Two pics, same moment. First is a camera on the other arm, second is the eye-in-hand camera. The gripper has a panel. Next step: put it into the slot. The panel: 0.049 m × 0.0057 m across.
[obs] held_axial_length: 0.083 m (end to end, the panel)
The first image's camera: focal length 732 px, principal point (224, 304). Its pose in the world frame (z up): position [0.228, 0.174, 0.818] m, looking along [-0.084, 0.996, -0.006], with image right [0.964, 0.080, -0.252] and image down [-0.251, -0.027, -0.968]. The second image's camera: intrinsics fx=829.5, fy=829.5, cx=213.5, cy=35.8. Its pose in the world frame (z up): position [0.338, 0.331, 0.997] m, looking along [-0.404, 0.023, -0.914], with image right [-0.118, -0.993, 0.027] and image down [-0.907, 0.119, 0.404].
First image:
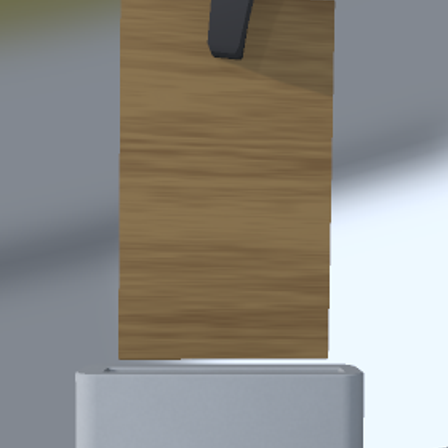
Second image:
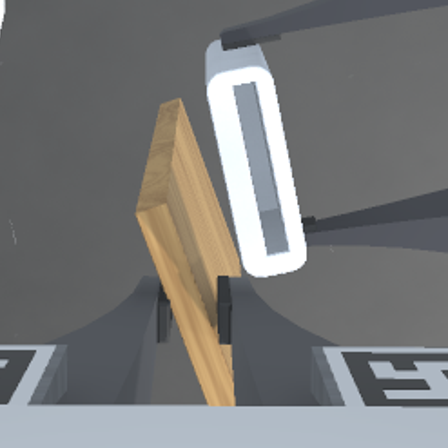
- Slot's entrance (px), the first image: (224, 369)
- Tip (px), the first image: (223, 358)
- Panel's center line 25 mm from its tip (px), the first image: (225, 251)
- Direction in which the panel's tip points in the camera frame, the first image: [-0.01, 1.00, 0.04]
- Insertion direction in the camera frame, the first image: [0.00, 1.00, 0.04]
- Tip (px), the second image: (200, 183)
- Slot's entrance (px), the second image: (260, 170)
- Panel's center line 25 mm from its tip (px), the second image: (200, 215)
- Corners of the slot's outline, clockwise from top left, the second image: (232, 86), (254, 81), (288, 251), (267, 255)
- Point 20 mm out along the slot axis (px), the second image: (266, 195)
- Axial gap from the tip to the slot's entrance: 0.0004 m
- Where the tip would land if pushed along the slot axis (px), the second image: (200, 182)
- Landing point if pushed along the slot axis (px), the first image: (223, 359)
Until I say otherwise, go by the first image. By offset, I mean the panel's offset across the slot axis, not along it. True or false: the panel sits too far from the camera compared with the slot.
True
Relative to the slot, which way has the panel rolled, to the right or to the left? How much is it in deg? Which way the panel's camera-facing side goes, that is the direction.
8° right
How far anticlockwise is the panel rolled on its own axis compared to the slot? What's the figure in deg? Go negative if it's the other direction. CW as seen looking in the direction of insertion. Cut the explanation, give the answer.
8
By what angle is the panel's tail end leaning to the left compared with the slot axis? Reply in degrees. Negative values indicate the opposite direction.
-1
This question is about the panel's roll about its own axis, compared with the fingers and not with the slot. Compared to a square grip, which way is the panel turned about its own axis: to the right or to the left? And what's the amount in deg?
20° right
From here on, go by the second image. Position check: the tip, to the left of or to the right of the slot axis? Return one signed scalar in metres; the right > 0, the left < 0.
-0.0169
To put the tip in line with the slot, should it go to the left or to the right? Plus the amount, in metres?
0.0169 m right
